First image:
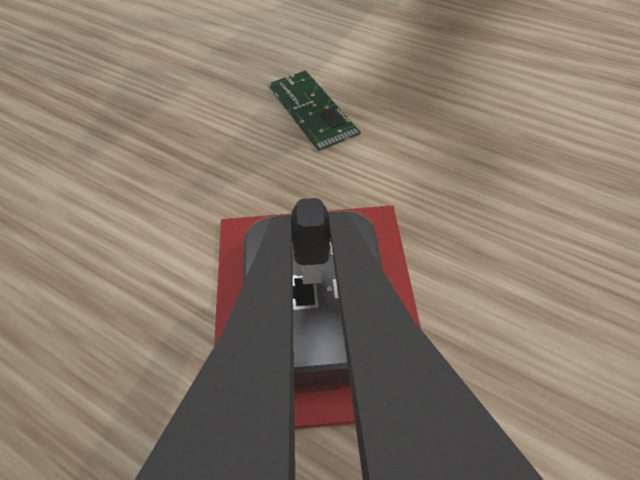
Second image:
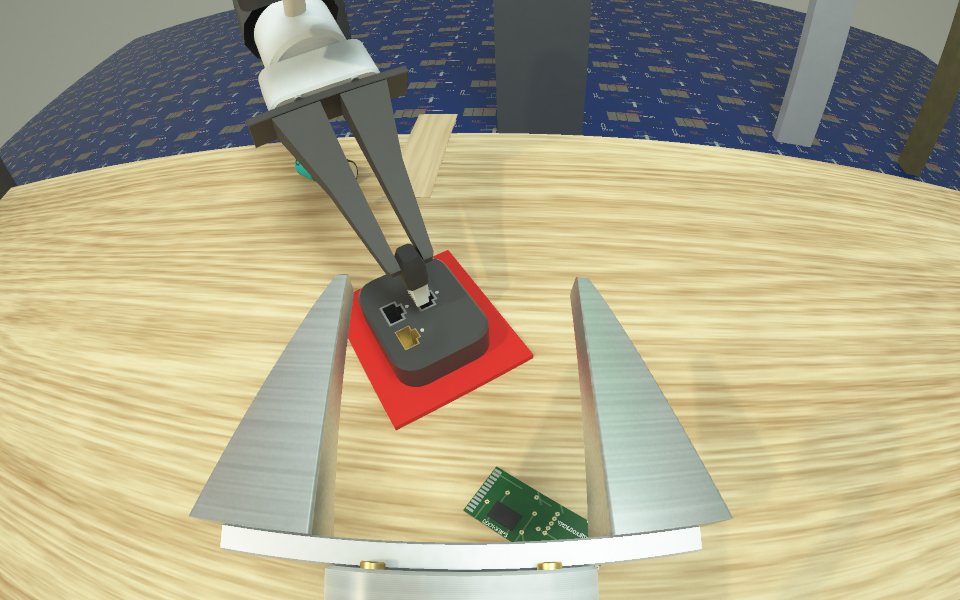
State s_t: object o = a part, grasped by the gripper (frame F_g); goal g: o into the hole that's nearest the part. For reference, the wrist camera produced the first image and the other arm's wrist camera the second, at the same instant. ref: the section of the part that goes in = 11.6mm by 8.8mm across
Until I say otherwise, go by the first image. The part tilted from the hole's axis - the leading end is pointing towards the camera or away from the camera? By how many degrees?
1 degree towards
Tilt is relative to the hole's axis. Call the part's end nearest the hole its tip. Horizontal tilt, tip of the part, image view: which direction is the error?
Left
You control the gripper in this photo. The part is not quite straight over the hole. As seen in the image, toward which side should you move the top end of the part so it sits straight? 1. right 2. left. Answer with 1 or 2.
2
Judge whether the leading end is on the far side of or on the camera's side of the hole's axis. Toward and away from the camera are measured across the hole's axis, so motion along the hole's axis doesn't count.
Far side
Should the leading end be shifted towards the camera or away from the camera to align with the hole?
Towards
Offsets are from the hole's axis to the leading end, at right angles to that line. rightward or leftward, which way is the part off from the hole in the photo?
rightward
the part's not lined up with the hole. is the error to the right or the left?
to the right
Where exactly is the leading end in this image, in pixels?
[311, 270]
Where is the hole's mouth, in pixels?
[304, 291]
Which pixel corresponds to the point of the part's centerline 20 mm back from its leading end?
[310, 236]
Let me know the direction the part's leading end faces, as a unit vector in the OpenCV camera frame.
[-0.01, 0.60, 0.80]
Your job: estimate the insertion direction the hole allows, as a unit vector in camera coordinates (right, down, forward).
[0.03, 0.58, 0.81]
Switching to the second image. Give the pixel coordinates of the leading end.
[418, 297]
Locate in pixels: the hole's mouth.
[422, 299]
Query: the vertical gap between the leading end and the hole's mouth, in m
0.008
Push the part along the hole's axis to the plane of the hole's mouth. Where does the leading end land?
[420, 306]
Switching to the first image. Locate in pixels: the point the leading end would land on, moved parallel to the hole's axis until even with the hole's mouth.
[312, 280]
